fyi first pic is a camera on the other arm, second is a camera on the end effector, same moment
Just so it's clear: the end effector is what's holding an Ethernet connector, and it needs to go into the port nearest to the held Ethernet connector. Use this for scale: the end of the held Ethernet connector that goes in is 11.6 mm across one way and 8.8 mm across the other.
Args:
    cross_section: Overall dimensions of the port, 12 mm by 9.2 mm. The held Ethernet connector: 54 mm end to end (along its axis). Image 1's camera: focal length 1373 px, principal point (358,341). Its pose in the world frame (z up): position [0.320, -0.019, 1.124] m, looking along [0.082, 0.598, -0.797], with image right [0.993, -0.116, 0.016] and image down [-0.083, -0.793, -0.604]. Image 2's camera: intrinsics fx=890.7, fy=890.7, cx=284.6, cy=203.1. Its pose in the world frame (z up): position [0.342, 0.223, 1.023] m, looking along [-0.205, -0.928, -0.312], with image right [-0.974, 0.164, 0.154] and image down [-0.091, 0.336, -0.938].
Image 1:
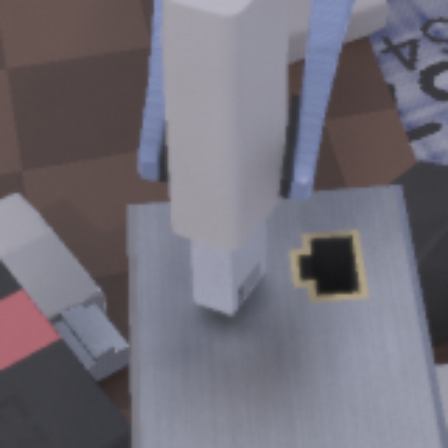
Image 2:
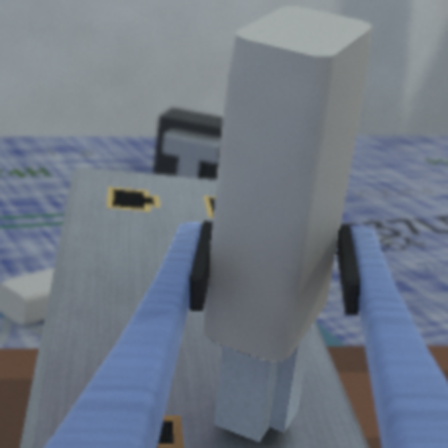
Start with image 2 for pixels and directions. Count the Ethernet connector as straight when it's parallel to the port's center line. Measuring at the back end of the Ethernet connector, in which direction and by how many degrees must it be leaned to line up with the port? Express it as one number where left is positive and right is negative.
-2°
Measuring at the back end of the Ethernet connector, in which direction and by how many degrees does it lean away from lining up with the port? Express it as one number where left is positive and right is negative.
+2°
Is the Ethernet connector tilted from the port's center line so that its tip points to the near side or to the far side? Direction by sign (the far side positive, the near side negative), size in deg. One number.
9
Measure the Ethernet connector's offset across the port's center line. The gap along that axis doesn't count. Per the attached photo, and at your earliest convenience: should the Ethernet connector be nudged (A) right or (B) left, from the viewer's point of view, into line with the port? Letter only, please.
B
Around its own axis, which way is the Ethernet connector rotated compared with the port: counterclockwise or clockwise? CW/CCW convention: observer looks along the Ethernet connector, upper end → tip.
clockwise
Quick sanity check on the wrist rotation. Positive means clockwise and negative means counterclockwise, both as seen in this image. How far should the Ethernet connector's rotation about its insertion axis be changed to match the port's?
-31°
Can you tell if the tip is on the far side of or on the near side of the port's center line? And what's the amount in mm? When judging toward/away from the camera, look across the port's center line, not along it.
far side, 6.5 mm
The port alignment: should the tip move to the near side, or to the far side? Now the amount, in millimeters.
near side, 6.5 mm
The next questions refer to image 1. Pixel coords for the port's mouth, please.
(334,265)
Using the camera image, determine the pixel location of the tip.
(230,287)
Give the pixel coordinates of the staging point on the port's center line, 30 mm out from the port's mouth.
(335,129)
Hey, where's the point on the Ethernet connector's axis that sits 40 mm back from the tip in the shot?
(227,68)
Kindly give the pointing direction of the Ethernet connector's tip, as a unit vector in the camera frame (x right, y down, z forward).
[-0.05, 0.72, 0.69]
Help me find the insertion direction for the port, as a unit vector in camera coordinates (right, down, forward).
[-0.02, 0.60, 0.80]
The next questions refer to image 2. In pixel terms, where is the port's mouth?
(129,430)
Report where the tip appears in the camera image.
(254,409)
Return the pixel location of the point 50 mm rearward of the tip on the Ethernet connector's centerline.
(302,59)
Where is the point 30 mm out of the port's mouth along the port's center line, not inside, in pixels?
(154,213)
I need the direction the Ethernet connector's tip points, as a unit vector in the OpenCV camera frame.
[-0.12, 0.88, 0.46]
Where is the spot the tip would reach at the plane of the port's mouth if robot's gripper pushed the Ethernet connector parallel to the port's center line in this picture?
(252,418)
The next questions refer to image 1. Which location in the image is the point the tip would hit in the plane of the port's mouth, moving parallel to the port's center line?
(231,293)
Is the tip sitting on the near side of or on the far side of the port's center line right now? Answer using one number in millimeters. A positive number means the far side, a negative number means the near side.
-4.9
